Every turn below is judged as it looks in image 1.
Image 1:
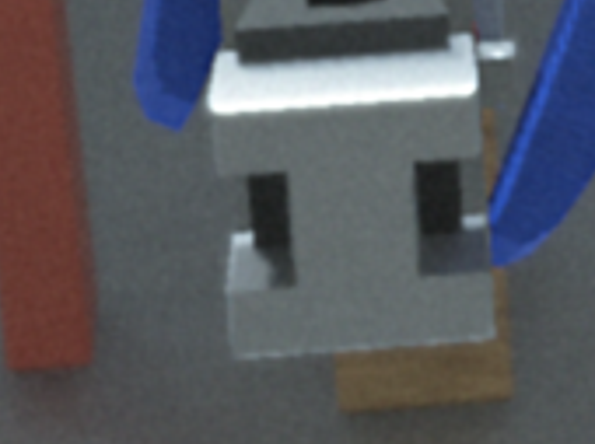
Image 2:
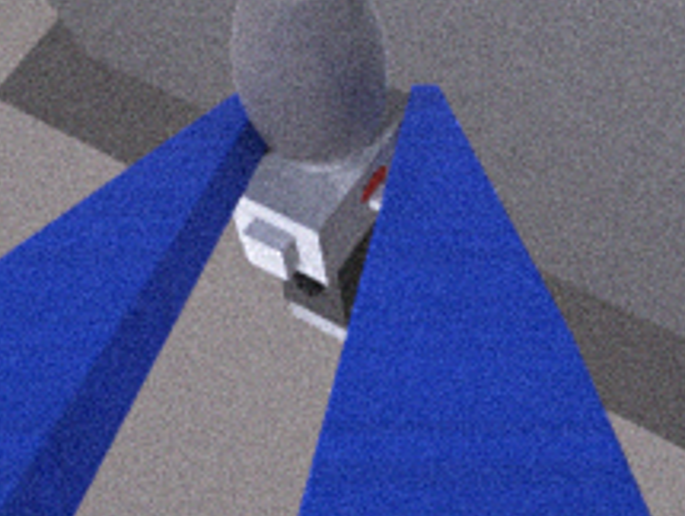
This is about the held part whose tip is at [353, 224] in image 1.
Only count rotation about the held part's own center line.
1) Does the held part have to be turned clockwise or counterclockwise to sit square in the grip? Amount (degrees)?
Clockwise, 28 degrees

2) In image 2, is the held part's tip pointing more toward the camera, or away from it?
Away

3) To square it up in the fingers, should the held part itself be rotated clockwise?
Yes
